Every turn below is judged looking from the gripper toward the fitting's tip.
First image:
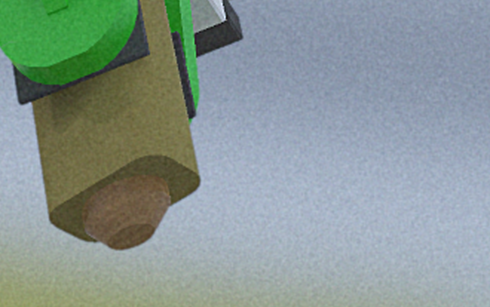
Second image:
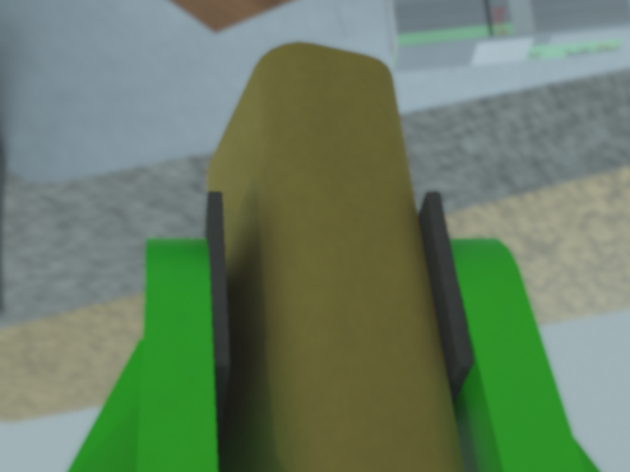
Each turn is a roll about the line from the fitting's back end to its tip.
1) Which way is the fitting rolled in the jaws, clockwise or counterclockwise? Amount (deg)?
15.3 degrees clockwise
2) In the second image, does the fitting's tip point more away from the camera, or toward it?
Away
